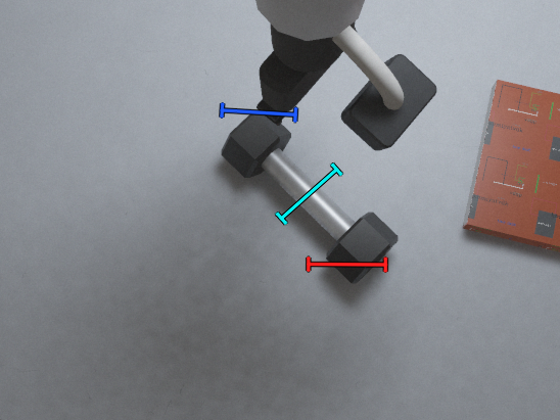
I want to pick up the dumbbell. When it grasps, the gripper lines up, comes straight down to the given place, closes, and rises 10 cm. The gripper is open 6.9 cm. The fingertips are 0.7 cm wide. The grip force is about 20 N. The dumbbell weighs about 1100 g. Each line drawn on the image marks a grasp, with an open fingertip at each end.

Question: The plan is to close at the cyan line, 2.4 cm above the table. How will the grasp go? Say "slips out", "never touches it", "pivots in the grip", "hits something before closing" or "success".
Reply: success
